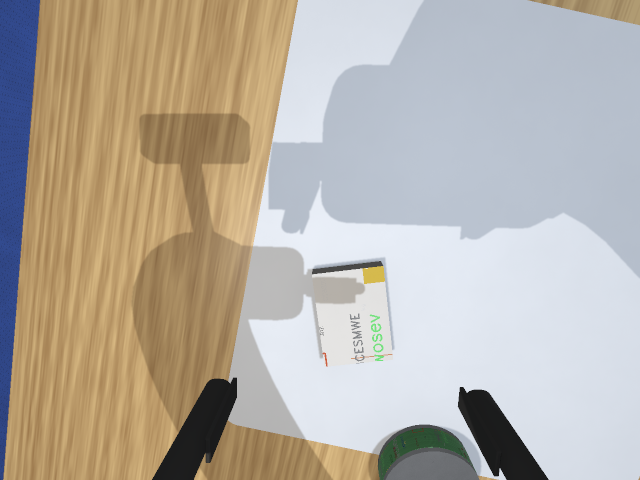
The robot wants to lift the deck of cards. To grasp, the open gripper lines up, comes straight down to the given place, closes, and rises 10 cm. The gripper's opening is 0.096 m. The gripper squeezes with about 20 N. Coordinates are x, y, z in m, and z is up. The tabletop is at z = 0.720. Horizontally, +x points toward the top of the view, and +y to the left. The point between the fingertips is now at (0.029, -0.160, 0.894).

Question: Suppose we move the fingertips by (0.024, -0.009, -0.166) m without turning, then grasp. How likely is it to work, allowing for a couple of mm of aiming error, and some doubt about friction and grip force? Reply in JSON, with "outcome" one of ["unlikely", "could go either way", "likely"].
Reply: {"outcome": "unlikely"}

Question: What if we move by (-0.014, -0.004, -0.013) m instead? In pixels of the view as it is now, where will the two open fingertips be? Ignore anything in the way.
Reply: (252, 397) and (455, 406)

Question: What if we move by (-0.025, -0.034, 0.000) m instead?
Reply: (314, 438) and (532, 448)

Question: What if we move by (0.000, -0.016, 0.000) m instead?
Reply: (274, 387) and (496, 397)

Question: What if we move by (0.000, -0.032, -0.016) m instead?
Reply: (312, 369) and (516, 377)
